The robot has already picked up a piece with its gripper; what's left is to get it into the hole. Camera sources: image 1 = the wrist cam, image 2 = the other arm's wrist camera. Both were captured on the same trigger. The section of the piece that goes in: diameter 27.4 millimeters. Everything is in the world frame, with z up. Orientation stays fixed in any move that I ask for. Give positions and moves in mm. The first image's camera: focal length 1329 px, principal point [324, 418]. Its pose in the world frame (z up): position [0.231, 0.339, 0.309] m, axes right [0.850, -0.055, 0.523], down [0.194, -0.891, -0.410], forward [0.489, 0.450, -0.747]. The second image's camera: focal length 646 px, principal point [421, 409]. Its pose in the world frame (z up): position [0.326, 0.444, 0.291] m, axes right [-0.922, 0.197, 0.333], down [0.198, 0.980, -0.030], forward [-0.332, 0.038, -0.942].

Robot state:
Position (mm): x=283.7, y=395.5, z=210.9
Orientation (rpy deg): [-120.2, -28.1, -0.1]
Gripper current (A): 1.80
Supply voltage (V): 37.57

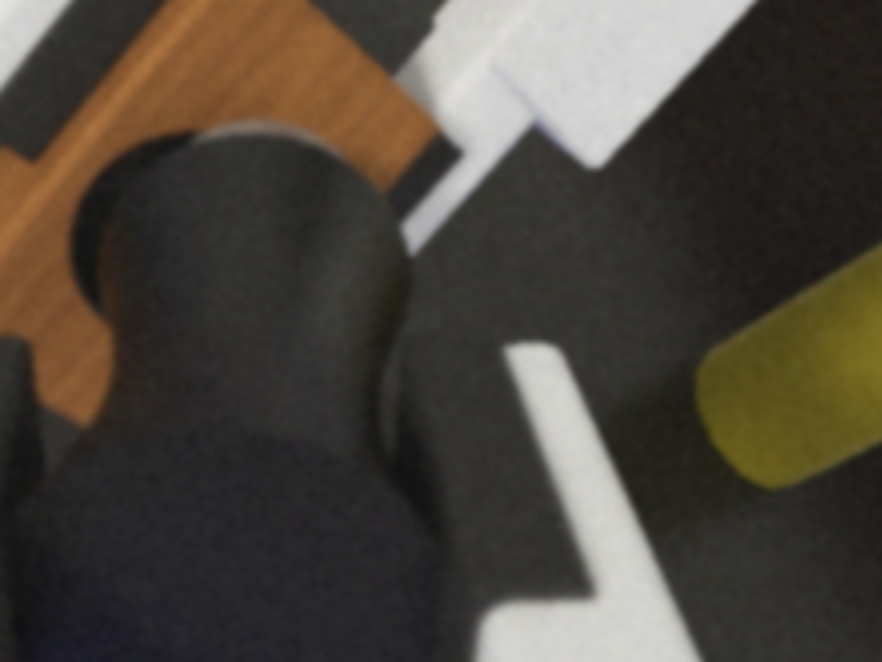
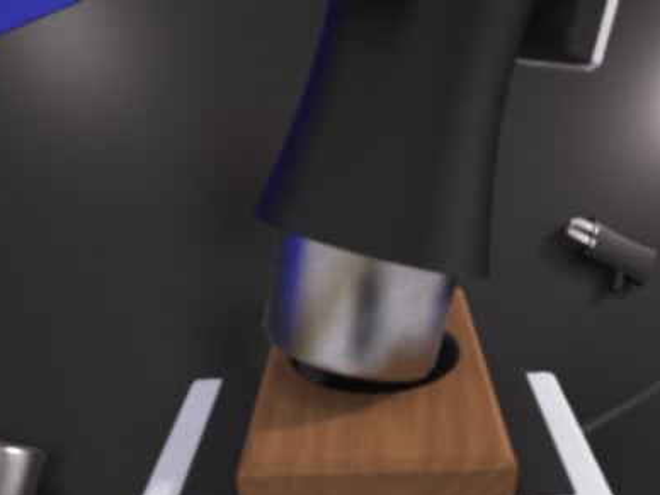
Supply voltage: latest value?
37.57 V
